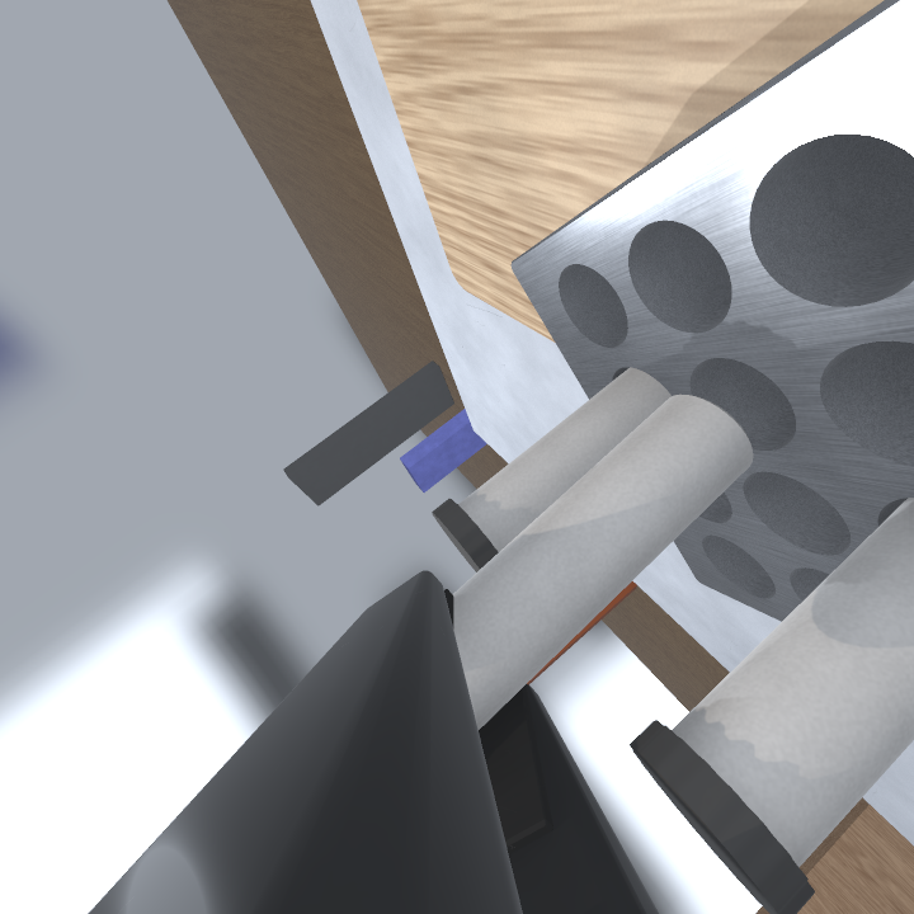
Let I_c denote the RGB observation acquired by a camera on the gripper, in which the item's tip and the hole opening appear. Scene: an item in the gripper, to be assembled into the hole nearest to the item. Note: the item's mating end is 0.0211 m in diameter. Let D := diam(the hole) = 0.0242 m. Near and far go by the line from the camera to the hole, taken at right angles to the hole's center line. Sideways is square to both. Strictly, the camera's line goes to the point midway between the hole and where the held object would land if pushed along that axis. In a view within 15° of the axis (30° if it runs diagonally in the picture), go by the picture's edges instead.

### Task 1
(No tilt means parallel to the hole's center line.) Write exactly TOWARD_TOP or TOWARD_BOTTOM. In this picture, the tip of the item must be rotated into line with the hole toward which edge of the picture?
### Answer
TOWARD_BOTTOM

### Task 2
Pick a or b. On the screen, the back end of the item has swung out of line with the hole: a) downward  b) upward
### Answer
a
